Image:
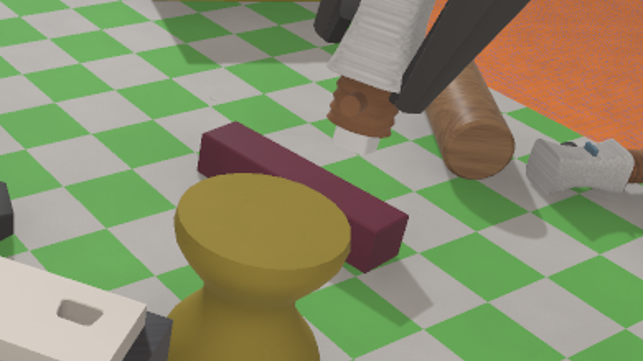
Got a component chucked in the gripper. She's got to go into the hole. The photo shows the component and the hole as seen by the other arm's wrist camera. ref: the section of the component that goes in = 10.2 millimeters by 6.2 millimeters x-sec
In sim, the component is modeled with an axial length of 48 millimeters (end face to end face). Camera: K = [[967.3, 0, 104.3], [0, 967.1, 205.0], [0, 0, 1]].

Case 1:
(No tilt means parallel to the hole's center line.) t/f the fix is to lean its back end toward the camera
true
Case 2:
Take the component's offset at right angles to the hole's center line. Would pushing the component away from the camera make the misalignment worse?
Yes
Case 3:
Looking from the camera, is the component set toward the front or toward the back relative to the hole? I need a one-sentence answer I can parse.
It is set toward the back.
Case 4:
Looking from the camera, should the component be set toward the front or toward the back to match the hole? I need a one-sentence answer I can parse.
It should be set toward the front.
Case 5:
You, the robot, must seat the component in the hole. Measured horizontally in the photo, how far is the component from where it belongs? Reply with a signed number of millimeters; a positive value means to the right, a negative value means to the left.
+59 mm
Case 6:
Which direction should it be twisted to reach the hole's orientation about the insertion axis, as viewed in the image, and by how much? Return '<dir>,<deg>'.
counterclockwise,13
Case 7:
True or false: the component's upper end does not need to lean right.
true
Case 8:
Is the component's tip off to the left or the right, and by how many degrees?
The left, 4°
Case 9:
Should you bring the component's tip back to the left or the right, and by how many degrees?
The right, 4°
